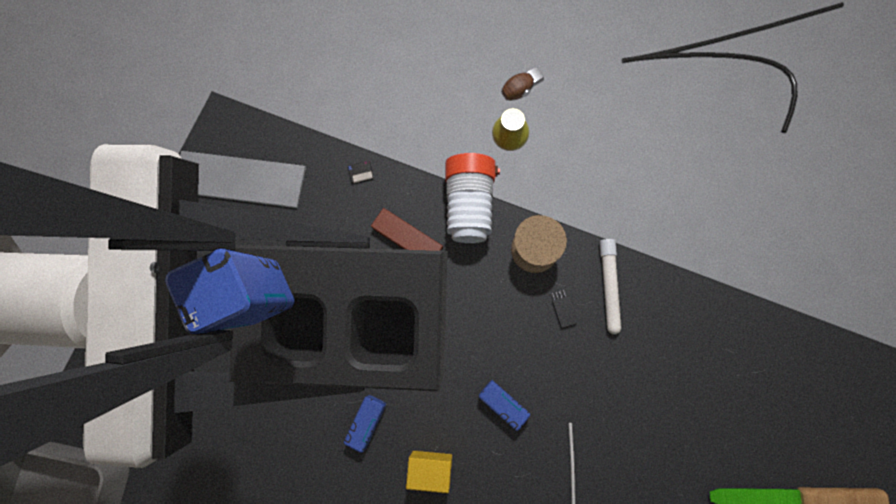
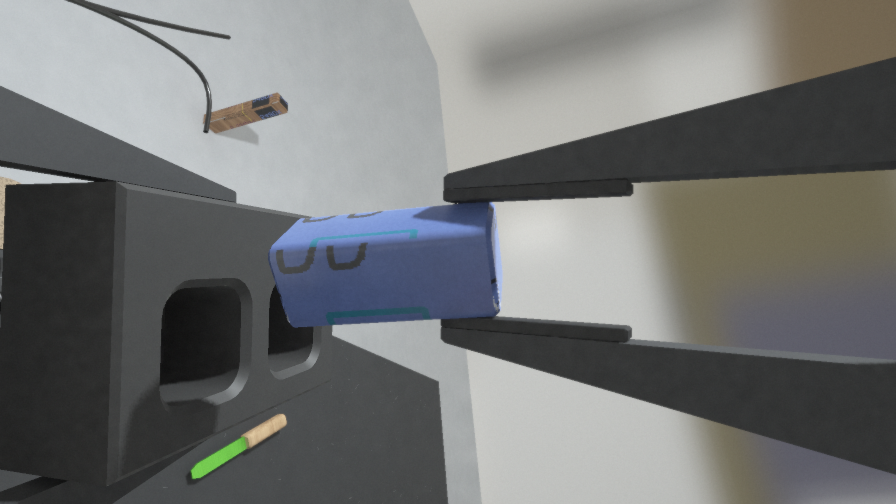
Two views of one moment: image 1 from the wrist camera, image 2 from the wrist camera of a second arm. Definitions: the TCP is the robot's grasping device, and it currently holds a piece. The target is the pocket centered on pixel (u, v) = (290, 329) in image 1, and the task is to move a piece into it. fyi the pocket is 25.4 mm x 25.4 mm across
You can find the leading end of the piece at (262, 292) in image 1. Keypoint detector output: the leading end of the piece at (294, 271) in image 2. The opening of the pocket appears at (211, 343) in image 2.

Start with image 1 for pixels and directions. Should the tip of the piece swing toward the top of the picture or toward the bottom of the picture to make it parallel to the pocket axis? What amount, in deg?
4° up

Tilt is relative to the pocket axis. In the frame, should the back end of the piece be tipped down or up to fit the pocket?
down

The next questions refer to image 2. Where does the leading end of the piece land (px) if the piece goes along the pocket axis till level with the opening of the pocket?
(207, 269)

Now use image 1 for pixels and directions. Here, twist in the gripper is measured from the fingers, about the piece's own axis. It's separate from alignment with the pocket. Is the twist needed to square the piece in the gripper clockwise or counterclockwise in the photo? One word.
clockwise

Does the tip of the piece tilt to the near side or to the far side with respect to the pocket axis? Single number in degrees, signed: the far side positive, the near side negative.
6

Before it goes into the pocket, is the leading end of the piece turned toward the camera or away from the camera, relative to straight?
away

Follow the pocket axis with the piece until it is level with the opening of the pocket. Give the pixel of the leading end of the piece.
(285, 287)

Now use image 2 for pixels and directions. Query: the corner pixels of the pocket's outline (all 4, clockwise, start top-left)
(169, 289), (248, 284), (245, 386), (166, 415)

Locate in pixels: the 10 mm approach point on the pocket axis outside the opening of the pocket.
(250, 345)

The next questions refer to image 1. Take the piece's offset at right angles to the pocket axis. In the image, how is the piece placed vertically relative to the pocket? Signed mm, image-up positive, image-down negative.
+16.5 mm

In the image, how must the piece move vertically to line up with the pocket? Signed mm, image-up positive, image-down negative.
-16.5 mm

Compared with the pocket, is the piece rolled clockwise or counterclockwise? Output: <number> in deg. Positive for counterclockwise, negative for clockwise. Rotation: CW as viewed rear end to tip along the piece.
27

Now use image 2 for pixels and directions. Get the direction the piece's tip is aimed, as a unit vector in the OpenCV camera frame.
[-0.98, 0.08, 0.17]

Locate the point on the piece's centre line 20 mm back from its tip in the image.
(385, 264)

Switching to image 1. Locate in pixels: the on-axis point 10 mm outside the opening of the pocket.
(280, 334)

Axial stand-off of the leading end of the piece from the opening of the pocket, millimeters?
21.9 mm

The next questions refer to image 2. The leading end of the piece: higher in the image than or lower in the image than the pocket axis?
Higher
